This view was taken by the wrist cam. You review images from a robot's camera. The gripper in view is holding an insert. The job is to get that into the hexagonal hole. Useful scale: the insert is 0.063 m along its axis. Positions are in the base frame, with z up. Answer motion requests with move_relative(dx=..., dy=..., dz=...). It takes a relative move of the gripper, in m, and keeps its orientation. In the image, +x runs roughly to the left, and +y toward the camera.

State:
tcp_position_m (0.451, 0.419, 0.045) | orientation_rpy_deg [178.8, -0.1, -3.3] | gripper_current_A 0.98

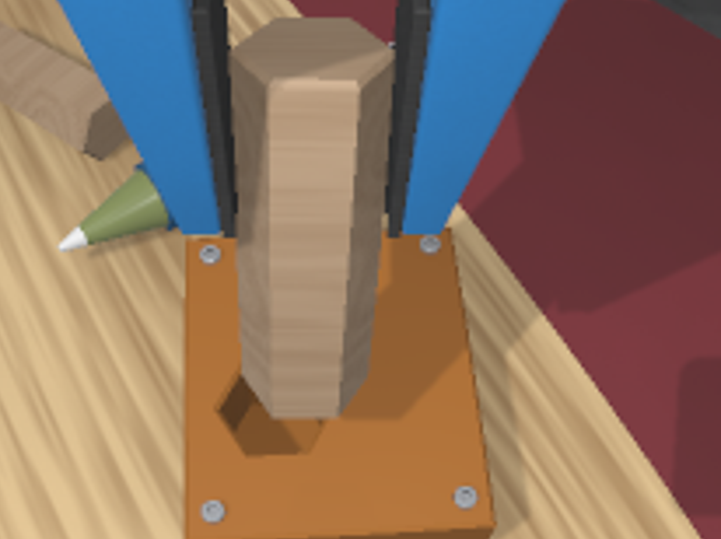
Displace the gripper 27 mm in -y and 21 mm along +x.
move_relative(dx=0.021, dy=-0.027, dz=0.000)

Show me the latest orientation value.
[178.8, -0.1, -3.3]

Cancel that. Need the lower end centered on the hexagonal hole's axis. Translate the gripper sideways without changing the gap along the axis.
move_relative(dx=0.006, dy=-0.004, dz=0.000)
